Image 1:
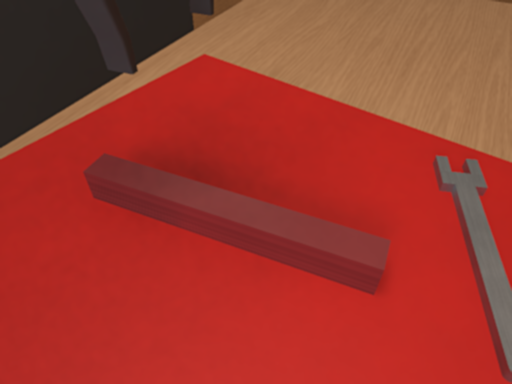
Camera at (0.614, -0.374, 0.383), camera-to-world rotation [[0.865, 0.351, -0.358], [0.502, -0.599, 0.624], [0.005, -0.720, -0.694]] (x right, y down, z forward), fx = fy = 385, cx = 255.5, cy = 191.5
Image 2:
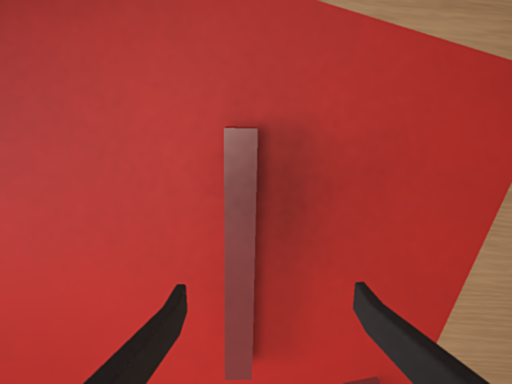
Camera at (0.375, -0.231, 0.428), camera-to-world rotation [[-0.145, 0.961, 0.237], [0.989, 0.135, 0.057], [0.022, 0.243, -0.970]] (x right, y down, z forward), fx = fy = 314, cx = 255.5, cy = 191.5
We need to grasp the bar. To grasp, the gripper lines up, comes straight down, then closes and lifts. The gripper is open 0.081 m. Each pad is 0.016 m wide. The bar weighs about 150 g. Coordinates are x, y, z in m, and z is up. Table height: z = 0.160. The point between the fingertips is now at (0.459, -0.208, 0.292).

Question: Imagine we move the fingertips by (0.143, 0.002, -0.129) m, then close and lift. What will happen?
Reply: It's held firmly, and lifts cleanly.

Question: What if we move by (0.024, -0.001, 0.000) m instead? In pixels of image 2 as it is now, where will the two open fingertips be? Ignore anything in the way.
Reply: (180, 340) and (341, 337)

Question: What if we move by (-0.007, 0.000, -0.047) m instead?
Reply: (202, 246) and (331, 244)
